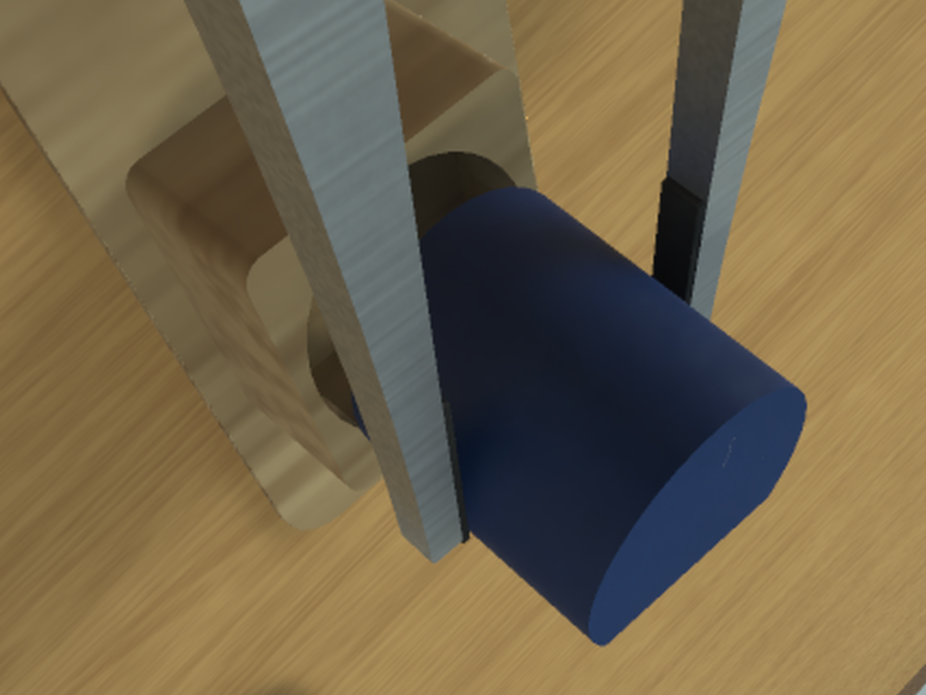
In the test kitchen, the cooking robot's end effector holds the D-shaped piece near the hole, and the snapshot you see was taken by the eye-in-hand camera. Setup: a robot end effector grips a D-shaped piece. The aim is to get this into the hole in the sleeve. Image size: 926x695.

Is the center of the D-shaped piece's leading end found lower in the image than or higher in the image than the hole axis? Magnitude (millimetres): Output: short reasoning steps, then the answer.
Leading end at [464, 330], hole at [425, 302]
Gap along the axis ≈ 8.1 mm
Pushed straight in, it lands at [425, 301]
Its miss has a component of 0.7 px toward the top of the picture
Scale that way ≈ 7.5 px/mm
Offset = 0.7 / 7.5 = 0.1 mm
Answer: 0.1 mm higher
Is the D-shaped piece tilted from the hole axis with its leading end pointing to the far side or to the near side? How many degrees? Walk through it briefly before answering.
If it were straight, the D-shaped piece would be seen about 52° from end-on
It's seen about 58° from end-on
Its tail end leans 58 - 52 = 6° to the far side, so its leading end points to the near side
Answer: 6° to the near side
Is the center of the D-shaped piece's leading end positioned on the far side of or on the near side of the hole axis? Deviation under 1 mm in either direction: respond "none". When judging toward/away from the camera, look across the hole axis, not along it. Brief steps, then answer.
Leading end at [464, 330], hole at [425, 302]
Gap along the axis ≈ 8.1 mm
Pushed straight in, it lands at [425, 301]
Its miss has a component of 0.4 px to the near side
Scale that way ≈ 4.91 px/mm
Offset = 0.4 / 4.91 = 0.1 mm
Answer: none
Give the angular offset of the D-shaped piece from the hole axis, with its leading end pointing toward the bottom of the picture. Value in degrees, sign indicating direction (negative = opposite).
-3
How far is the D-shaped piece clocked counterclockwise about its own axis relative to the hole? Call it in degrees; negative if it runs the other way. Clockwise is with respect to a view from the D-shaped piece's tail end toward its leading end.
-4
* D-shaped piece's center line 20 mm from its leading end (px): [569, 417]
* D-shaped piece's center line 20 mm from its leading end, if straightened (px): [567, 407]
